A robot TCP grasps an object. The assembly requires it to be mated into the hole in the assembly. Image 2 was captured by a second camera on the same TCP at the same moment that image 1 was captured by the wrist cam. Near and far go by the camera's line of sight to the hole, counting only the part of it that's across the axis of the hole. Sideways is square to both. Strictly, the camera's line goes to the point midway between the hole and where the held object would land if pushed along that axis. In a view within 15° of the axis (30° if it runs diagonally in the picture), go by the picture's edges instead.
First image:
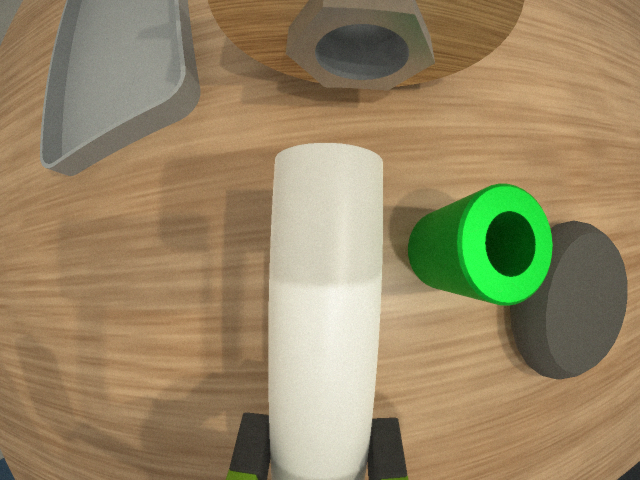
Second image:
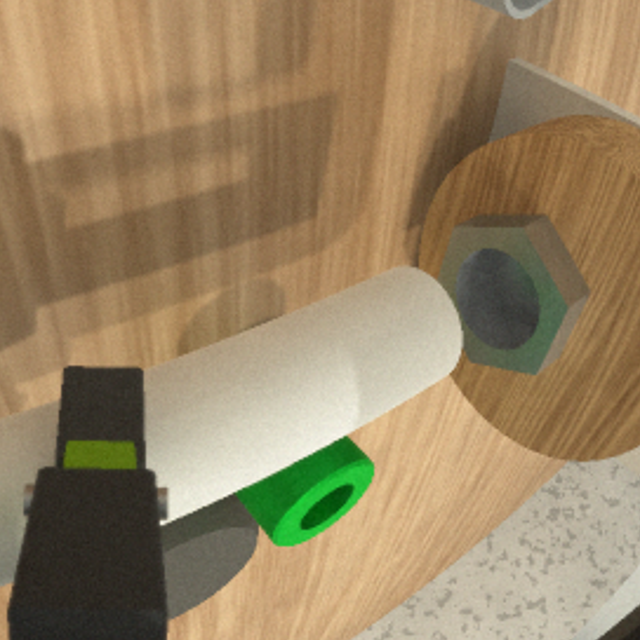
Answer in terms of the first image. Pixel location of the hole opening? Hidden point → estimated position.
[362, 55]
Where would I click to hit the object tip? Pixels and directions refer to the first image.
[328, 162]
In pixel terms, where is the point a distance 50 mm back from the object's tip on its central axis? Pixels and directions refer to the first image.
[323, 334]
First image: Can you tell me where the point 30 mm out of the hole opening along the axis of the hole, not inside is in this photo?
[364, 131]
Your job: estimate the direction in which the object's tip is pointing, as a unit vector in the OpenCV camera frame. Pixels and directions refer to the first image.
[0.03, -1.00, 0.06]
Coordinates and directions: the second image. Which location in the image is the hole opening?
[495, 300]
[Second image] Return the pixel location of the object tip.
[415, 324]
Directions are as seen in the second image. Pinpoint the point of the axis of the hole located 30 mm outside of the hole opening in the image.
[431, 338]
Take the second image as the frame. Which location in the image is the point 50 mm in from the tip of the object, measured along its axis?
[257, 402]
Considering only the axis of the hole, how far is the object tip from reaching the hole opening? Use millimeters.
40.7 mm
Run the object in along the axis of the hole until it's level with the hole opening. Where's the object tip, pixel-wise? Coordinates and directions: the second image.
[506, 272]
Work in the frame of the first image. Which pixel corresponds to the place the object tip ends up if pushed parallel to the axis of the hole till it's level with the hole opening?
[331, 53]
